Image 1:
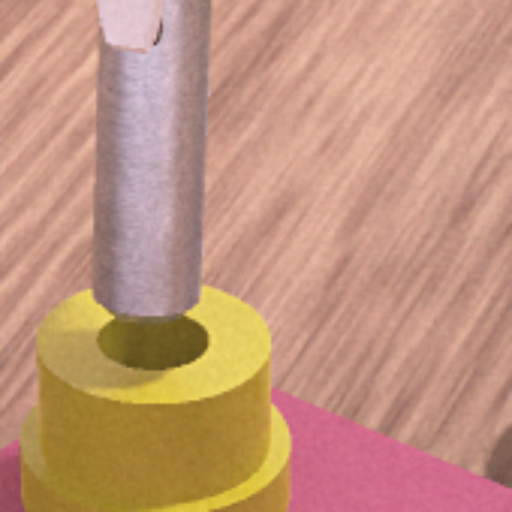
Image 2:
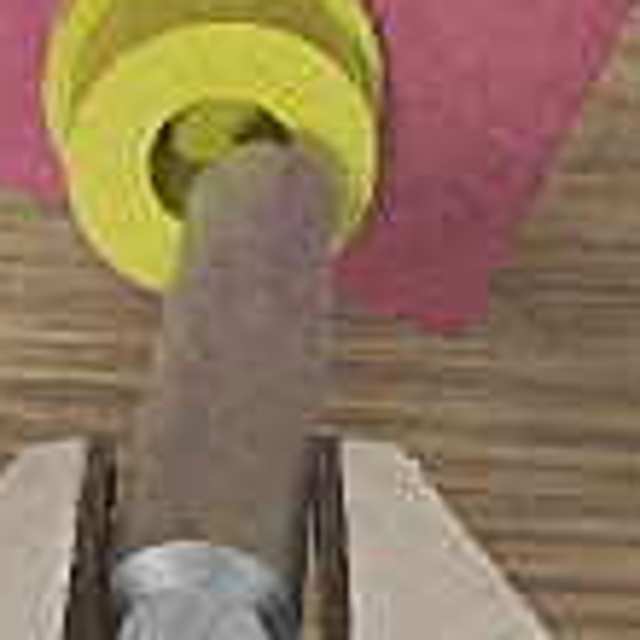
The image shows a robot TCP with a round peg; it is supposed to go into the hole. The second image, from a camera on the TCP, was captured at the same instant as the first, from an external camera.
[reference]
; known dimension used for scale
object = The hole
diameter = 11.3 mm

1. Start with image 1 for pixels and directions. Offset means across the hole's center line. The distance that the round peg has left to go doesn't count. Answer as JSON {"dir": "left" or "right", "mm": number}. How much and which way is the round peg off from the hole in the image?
{"dir": "left", "mm": 1}
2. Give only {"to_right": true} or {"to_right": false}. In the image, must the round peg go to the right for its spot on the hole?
{"to_right": true}
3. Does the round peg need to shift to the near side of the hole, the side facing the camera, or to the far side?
far
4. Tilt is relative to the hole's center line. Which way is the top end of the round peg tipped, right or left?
It's tipped right.
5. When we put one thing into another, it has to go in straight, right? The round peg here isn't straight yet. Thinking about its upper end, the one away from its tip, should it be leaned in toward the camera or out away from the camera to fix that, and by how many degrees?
In toward the camera, 8 degrees.
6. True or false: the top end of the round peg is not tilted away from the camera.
False
